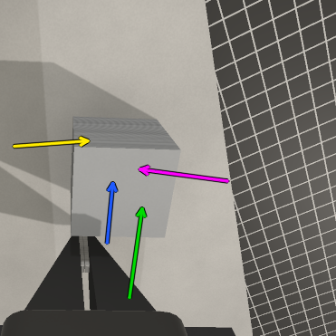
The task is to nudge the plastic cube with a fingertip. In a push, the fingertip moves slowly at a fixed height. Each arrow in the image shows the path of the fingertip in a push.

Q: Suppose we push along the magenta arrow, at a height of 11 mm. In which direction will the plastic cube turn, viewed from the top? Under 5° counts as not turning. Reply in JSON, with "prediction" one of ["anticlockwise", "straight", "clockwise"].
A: {"prediction": "straight"}
